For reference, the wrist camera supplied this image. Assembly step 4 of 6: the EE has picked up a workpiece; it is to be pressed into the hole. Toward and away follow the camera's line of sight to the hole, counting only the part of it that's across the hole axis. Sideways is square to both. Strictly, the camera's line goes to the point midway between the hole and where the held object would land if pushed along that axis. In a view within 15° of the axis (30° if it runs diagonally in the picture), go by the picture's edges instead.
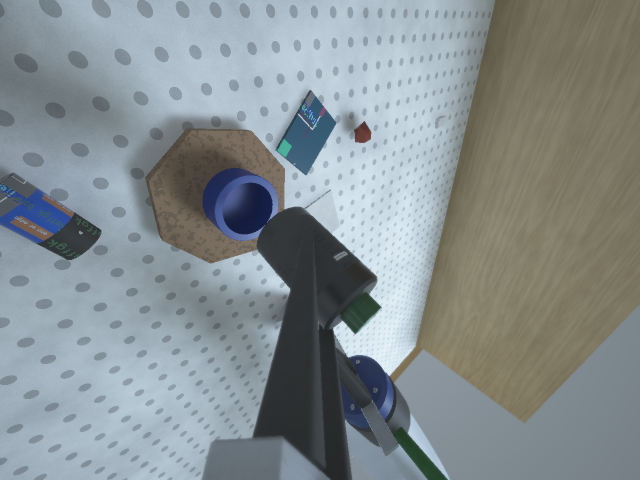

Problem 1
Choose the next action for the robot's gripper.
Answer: Tilt the workpiece's rear end 11 degrees toward the top of the picture and 18 degrees toward the viewer, pivoting on its leading end. Move the workpiece 0.6 mm toward the bottom of the picture and 0.9 mm away from the viewer. Then slide it straight in.

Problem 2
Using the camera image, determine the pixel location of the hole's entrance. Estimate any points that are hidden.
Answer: (249, 209)

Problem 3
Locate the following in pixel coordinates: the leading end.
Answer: (281, 230)

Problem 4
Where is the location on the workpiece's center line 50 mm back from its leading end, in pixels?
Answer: (330, 280)

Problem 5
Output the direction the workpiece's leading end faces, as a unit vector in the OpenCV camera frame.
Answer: [-0.66, -0.64, 0.39]

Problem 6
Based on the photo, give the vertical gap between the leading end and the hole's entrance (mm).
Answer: 49.6 mm

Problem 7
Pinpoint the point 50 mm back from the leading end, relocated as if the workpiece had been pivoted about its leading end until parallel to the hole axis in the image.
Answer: (330, 262)

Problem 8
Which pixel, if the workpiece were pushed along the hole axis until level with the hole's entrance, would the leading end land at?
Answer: (248, 208)

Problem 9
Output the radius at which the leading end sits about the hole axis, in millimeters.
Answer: 1.1 mm
